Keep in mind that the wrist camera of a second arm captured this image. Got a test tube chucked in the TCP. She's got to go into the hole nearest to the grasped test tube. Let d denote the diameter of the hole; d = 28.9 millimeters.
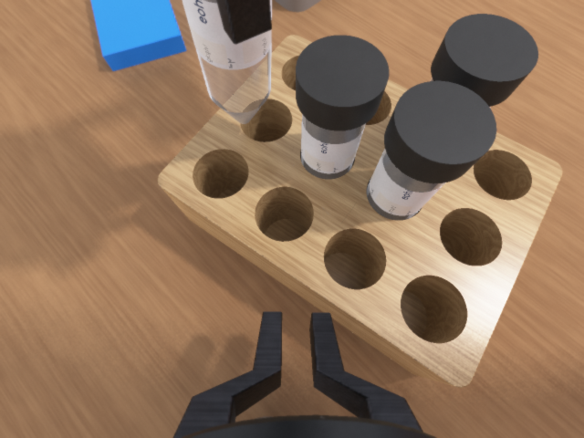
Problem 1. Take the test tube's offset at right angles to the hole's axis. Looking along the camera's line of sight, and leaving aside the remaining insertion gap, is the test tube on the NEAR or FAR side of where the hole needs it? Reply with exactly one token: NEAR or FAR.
NEAR

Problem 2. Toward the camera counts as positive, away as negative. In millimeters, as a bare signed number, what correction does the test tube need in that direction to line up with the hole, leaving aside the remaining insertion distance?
-4.3

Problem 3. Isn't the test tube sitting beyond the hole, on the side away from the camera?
No

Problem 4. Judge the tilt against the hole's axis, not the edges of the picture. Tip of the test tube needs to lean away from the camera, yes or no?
No

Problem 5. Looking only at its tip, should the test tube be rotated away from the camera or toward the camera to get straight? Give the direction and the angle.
Toward the camera, 5°

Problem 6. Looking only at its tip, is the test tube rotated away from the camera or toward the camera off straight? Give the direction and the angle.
Away from the camera, 5°

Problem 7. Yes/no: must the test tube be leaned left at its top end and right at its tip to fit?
yes

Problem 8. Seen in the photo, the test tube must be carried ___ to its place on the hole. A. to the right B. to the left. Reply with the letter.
A
